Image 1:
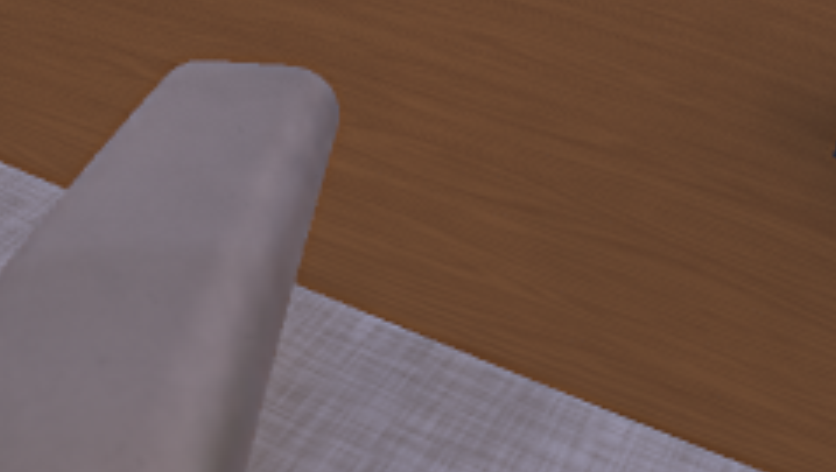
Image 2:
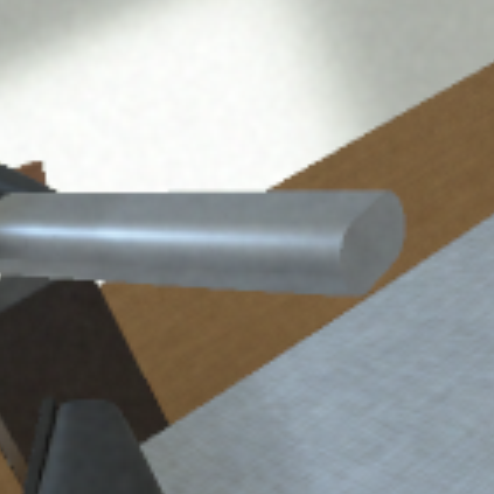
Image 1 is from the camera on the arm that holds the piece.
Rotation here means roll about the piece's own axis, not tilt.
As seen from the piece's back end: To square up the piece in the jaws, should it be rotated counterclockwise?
Yes
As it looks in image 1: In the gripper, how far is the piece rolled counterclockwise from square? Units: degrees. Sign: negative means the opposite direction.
-9
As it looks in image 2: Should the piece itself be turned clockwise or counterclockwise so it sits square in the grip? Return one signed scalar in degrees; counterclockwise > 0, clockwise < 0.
-9
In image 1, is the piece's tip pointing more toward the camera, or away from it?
Away
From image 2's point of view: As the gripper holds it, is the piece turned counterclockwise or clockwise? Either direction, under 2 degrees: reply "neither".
Counterclockwise
